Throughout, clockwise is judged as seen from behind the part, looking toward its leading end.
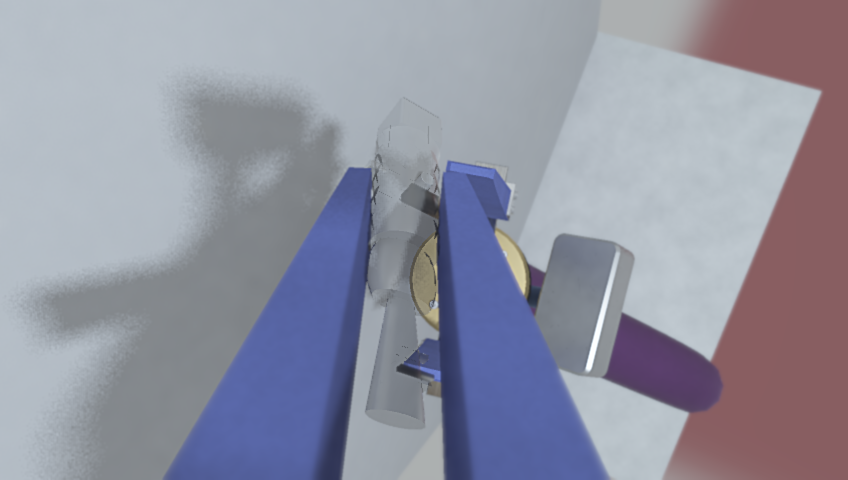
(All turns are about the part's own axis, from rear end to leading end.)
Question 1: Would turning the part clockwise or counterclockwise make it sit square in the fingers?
Counterclockwise
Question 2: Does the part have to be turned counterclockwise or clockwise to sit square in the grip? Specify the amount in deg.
31° counterclockwise
